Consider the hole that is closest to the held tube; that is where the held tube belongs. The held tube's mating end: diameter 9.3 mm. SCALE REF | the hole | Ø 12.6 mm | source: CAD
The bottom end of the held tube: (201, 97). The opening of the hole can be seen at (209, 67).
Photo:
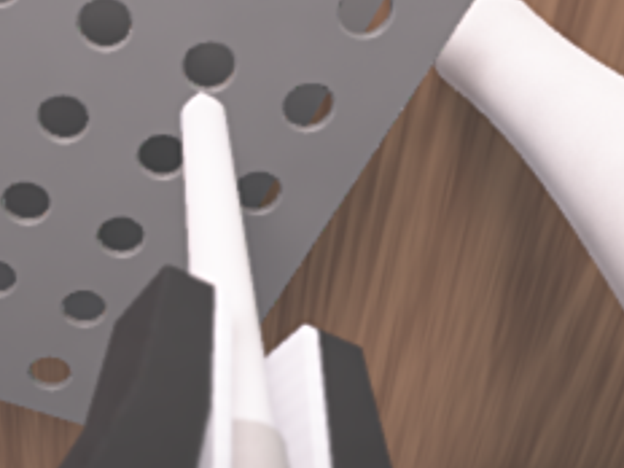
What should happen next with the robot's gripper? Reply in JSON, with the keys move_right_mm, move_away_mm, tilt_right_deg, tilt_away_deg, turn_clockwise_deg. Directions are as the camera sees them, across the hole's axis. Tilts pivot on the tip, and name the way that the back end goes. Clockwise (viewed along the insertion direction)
{"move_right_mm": 3.3, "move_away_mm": 0.9, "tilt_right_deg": 2, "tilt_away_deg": -2, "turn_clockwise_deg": 0}
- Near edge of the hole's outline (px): (204, 44)
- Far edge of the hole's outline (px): (214, 90)
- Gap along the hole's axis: 17.6 mm
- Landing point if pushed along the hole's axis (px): (195, 66)
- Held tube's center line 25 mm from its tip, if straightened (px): (211, 153)
